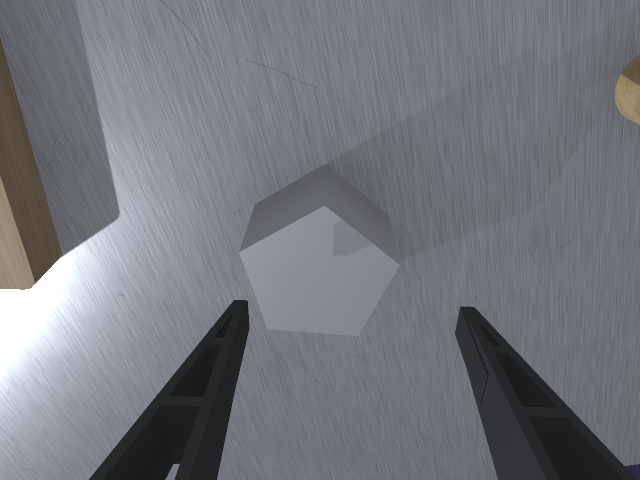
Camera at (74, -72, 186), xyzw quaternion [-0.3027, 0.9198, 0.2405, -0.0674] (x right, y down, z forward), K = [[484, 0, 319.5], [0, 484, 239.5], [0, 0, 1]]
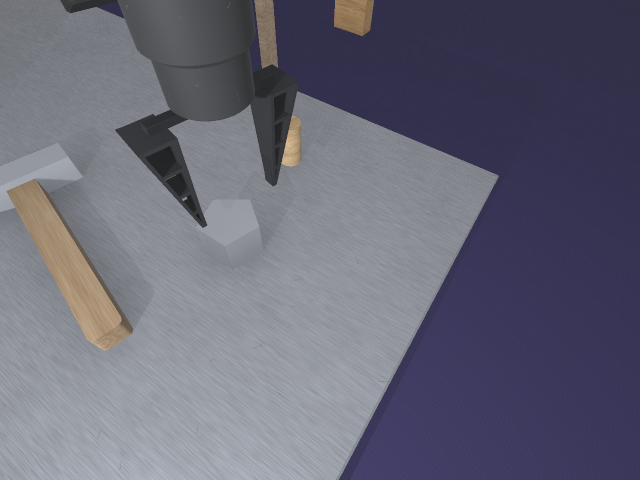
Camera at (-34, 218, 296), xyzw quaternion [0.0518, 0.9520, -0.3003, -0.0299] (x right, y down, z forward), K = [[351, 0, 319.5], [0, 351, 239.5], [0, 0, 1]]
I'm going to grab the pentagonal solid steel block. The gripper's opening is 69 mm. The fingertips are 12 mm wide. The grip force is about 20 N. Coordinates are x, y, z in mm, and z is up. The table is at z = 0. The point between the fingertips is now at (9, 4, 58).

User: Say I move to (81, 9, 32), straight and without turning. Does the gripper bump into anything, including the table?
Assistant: Yes.

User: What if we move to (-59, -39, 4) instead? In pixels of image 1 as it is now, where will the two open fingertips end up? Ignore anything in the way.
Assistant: (454, 249) and (615, 254)

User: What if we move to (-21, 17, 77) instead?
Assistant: (296, 421) and (509, 428)

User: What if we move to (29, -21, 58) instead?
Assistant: (235, 227) and (466, 233)

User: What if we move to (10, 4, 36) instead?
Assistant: (254, 276) and (441, 281)
